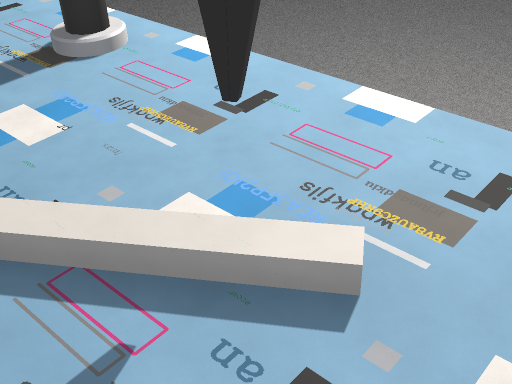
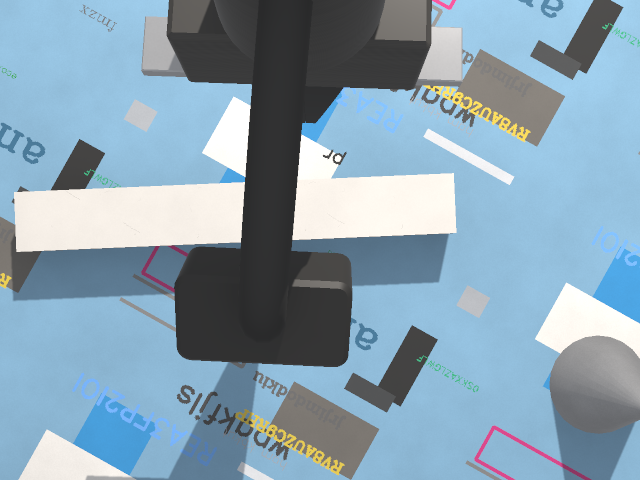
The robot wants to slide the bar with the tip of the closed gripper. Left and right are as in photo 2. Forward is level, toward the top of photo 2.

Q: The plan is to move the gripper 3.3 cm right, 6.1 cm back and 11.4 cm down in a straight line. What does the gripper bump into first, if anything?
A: The bar
